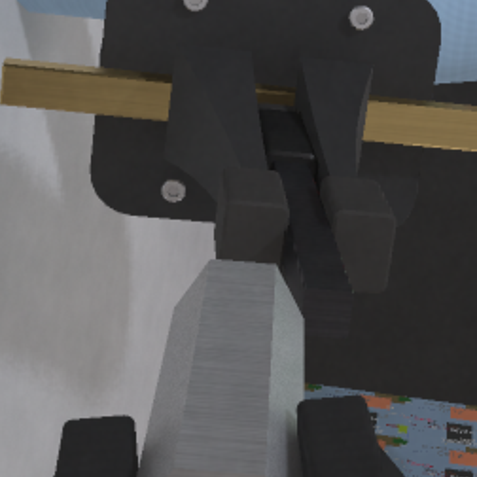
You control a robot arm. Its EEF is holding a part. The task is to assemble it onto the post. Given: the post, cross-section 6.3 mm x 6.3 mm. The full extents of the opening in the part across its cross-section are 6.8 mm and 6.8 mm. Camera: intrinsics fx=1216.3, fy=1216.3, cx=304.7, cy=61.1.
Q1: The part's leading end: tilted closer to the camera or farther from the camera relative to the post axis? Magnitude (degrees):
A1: 1.5° closer
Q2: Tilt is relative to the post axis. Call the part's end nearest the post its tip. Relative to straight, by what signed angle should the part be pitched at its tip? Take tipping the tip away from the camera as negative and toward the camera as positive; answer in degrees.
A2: -1.5°
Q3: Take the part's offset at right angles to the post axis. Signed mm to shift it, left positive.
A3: -10.5 mm
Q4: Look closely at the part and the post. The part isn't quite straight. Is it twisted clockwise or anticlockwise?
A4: anticlockwise
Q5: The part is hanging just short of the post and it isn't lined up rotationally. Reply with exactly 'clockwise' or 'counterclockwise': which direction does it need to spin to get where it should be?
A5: clockwise
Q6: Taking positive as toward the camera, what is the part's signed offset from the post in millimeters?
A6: +3.9 mm
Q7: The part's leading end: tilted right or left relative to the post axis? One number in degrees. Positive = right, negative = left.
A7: 6.4
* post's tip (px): [326, 313]
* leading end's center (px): [239, 311]
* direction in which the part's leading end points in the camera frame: [0.00, -0.27, 0.96]
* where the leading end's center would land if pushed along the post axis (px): [237, 302]
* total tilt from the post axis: 6.5°
